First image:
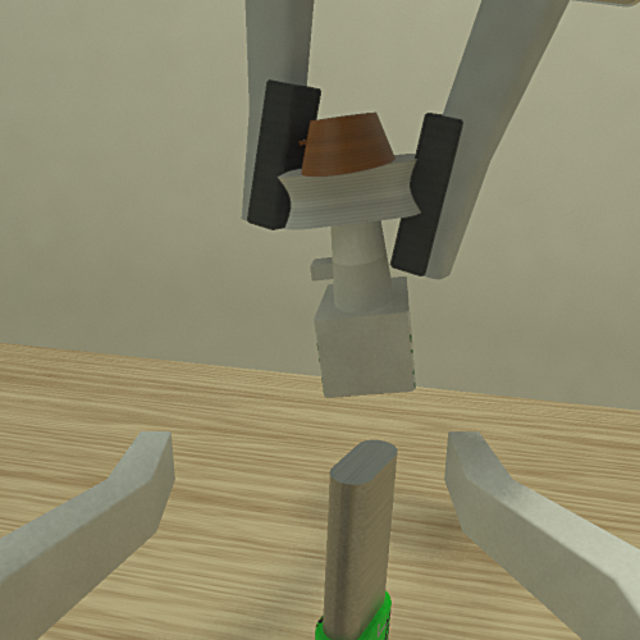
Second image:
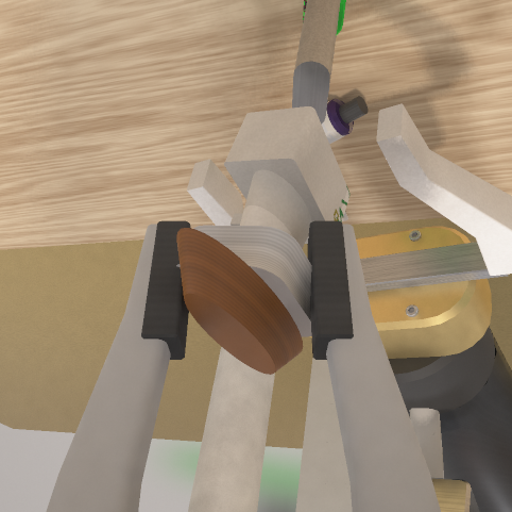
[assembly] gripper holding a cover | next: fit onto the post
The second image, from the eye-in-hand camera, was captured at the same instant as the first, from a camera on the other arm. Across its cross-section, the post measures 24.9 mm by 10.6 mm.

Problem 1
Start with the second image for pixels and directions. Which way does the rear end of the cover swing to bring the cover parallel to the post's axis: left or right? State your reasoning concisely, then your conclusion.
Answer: Leading end at (301, 156)
50 mm back along its center line: (242, 315)
If it were straight, that would be at (276, 318)
The difference has a component of 34.2 px left
At about 4.35 px/mm, that's 34.2 / 4.35 = 7.9 mm
Its rear end leans asin(7.9 / 50) = 9° that way, so its leading end points right
So: right

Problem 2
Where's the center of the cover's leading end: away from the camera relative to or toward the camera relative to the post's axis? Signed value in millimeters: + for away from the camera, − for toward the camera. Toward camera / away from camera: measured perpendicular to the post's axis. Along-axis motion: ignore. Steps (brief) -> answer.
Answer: The second image: leading end at (301, 156), post at (310, 96)
The first image: leading end at (371, 368), post at (364, 460)
Let g be the gap along the axis, d the offset away from the second image's camera, and s the offset to the right in the second image
s ≈ 0.0 mm
In the second image it looks 15.7 mm out along the axis: 0.65 g + 0.76 d = 15.7
In the first image it looks 21.6 mm out along the axis: 0.88 g - 0.43 d - 0.22 s = 21.6
Solving: g = 24.4 mm, d = -0.2 mm
So: -0.2

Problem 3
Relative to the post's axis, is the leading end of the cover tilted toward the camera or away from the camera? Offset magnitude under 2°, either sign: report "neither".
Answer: toward

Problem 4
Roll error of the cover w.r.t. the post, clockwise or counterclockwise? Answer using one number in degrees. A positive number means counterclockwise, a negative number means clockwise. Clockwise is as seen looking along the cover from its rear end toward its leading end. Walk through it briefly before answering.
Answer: Across its leading end, its midline runs from (269, 158) to (334, 154)
Matched to the post, that would run from (266, 148) to (335, 164)
So it's rolled about 23° counterclockwise
So: 23

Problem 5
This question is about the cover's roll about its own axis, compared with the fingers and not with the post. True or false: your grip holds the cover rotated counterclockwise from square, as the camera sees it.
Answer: True

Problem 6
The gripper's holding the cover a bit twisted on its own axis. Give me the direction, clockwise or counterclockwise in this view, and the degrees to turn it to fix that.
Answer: Clockwise, 24°

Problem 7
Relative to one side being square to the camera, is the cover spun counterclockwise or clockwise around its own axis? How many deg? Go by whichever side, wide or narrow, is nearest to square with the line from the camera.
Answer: counterclockwise, 34°
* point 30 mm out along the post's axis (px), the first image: (372, 346)
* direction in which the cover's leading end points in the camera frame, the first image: [0.13, 0.94, 0.32]
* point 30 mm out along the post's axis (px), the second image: (298, 172)
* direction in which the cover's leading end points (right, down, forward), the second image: [0.30, -0.83, 0.46]
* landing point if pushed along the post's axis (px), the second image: (310, 95)
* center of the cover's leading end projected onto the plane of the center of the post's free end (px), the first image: (365, 460)

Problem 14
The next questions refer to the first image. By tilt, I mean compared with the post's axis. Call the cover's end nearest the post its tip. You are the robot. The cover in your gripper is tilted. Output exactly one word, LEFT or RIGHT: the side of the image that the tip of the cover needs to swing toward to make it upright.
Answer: LEFT

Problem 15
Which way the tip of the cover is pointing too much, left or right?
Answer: It points too much to the right.

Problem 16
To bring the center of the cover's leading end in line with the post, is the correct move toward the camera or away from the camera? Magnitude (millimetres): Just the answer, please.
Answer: toward, 0.3 mm
